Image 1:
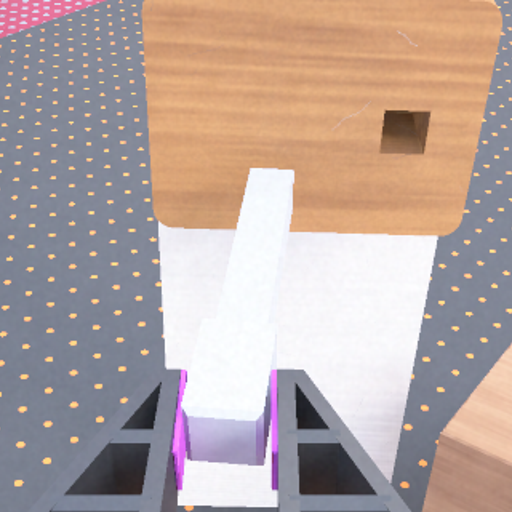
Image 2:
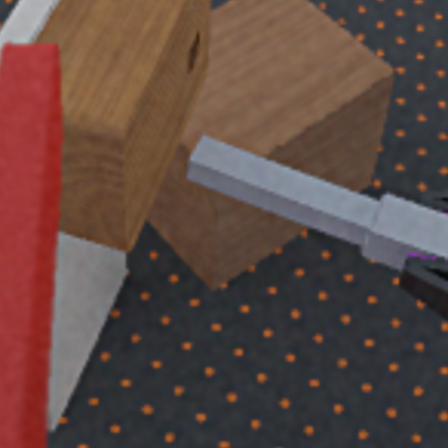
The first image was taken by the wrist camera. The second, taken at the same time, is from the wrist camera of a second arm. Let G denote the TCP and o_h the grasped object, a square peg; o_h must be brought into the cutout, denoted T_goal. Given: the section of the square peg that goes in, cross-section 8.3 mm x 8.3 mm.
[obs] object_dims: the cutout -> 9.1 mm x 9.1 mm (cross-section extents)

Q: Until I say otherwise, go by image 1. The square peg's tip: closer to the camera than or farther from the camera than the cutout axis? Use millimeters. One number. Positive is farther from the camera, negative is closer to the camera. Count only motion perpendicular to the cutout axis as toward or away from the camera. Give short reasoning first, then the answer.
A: Image 1: leading end at (272, 187), cutout at (404, 132)
Image 2: leading end at (195, 156), cutout at (193, 54)
Let g be the gap along the axis, d the offset away from image 1's camera, and s the offset to the right in image 1
s ≈ -27.3 mm
In image 1 it looks 2.2 mm out along the axis: 0.44 g + 0.88 d + 0.15 s = 2.2
In image 2 it looks 6.5 mm out along the axis: 0.98 g + 0.17 d + 0.1 s = 6.5
Solving: g = 9.0 mm, d = 2.7 mm
=> 2.7

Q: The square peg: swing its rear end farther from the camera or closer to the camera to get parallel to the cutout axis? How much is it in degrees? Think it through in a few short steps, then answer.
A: Leading end at (272, 187)
50 mm back along its center line: (238, 359)
If it were straight, that would be at (273, 345)
The difference has a component of 10.7 px farther from the camera
At about 5.04 px/mm, that's 10.7 / 5.04 = 2.1 mm
Its rear end leans asin(2.1 / 50) = 2° that way, so its leading end points closer to the camera
=> 2° closer

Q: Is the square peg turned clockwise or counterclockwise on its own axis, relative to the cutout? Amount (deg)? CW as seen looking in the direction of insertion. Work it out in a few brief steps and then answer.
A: Across its leading end, its midline runs from (251, 186) to (293, 188)
Matched to the cutout, that would run from (251, 185) to (293, 189)
So it's rolled about 2° counterclockwise
=> 2° counterclockwise

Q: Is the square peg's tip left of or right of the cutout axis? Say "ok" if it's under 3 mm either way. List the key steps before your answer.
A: Leading end at (272, 187), cutout at (404, 132)
Gap along the axis ≈ 9.0 mm
Pushed straight in, it lands at (271, 166)
Its miss has a component of 136.0 px left
Scale that way ≈ 4.97 px/mm
Offset = 136.0 / 4.97 = 27.4 mm
=> Left

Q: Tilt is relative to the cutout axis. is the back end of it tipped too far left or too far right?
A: left

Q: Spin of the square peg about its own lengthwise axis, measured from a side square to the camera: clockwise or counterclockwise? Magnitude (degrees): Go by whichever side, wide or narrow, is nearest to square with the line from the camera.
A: 10° counterclockwise

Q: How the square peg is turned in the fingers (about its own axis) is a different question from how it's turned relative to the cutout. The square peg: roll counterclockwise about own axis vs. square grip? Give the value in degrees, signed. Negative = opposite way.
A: 0
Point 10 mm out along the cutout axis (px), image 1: (410, 155)
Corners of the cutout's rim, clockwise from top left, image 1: (384, 109), (431, 111), (423, 154), (379, 153)
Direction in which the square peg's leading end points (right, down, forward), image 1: [0.11, -0.71, 0.69]
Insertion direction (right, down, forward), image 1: [0.00, -0.67, 0.74]
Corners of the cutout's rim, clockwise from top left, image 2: (199, 30), (198, 54), (187, 78), (188, 53)
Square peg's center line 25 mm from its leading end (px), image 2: (288, 193)
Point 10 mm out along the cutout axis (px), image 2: (230, 62)
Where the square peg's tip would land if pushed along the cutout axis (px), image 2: (160, 147)

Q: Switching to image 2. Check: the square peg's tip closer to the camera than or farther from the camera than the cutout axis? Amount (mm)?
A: 10.7 mm closer
